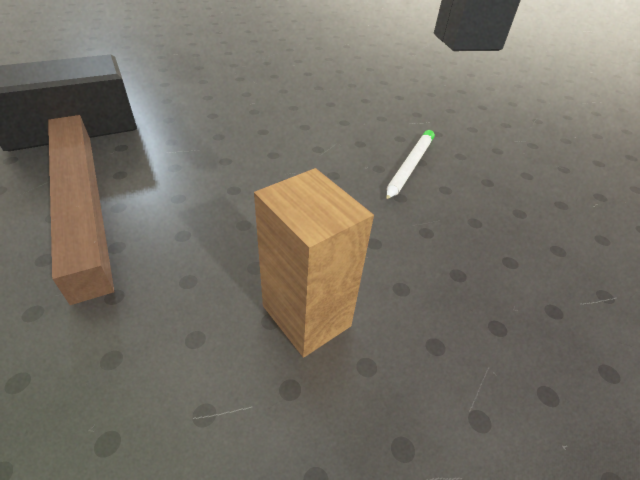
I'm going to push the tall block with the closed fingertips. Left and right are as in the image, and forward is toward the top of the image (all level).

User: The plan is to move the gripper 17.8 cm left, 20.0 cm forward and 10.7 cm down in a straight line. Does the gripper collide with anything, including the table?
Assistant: No.
